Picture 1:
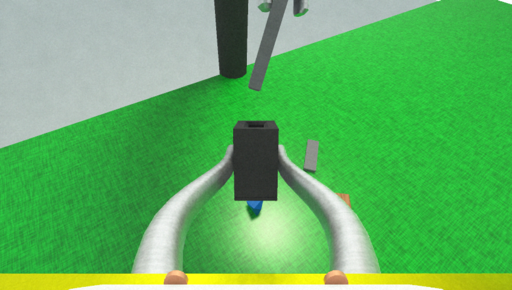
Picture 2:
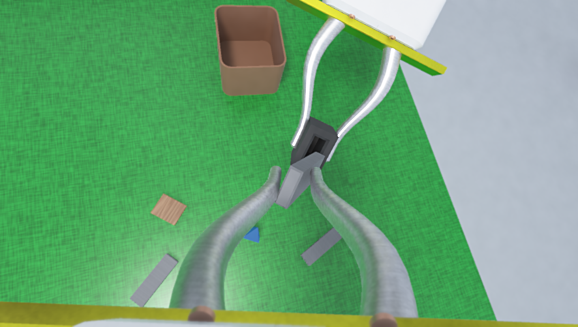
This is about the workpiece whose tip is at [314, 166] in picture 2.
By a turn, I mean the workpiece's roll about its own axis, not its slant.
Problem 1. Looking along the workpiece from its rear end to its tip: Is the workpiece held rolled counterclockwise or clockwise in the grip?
clockwise
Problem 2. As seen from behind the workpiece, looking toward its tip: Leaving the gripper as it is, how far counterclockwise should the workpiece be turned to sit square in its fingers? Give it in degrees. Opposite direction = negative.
23
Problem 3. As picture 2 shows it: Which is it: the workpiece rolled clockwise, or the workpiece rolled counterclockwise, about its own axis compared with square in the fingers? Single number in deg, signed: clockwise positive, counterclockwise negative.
23
